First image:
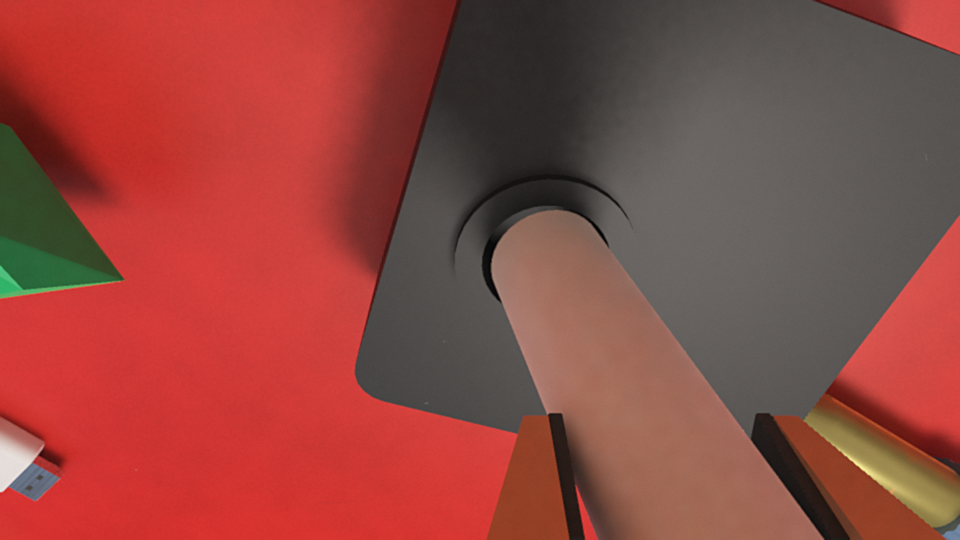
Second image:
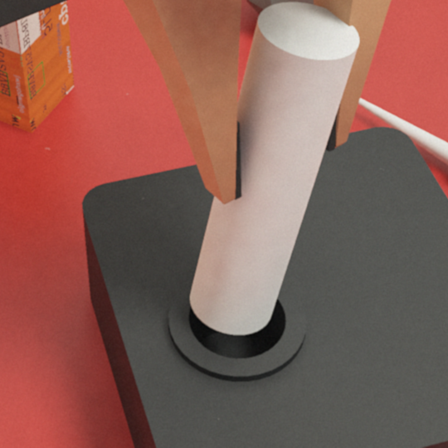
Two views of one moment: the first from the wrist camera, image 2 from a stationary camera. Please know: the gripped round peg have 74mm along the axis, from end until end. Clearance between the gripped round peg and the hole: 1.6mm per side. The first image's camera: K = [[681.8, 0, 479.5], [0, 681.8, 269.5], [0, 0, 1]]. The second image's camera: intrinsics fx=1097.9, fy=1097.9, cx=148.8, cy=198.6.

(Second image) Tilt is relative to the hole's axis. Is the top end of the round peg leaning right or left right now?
Right
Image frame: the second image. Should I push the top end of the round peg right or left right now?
Left
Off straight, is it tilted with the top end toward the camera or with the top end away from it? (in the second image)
Top away
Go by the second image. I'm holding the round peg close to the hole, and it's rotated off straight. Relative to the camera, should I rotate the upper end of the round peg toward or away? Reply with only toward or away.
toward
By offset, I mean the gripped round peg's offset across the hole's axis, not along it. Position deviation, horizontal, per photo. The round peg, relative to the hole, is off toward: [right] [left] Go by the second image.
Left
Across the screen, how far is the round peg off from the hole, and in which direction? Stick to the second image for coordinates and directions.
2 mm to the left
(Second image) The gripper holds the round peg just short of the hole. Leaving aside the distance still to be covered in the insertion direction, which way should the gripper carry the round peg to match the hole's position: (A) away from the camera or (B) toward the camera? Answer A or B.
B
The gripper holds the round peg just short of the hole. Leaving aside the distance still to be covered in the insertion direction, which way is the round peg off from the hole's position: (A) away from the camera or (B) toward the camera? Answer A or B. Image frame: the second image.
A
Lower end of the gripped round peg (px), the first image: (547, 261)
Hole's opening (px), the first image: (545, 264)
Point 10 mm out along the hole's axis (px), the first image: (551, 295)
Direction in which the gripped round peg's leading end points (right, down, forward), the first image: [-0.19, -0.50, 0.84]
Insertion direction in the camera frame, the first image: [0.00, -0.51, 0.86]
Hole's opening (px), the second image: (237, 318)
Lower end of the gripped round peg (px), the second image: (231, 303)
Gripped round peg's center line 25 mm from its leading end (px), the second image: (253, 224)
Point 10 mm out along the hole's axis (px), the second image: (239, 291)
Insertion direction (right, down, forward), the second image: [0.02, 0.67, 0.74]
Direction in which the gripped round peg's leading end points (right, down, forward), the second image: [-0.14, 0.74, 0.65]
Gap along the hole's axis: 3 mm
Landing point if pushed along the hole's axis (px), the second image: (230, 311)
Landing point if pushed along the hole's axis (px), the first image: (545, 252)
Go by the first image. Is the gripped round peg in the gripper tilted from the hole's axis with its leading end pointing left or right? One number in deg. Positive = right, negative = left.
-11
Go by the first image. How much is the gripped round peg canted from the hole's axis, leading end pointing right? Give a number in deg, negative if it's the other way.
-11
